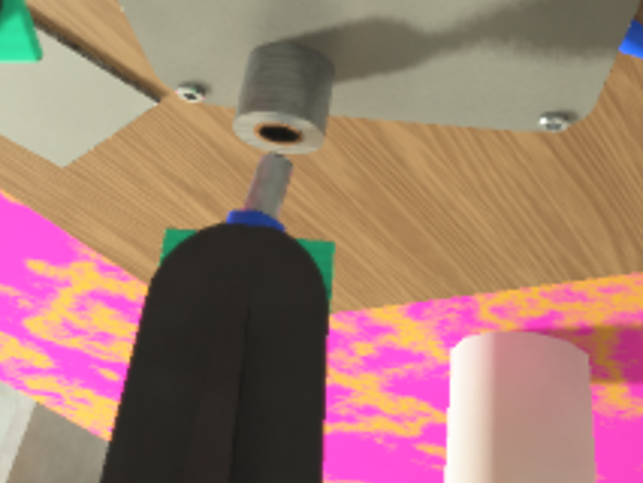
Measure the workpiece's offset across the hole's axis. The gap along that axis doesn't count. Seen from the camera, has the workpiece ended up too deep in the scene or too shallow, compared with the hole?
Too deep
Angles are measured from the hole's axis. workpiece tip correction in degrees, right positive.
-7
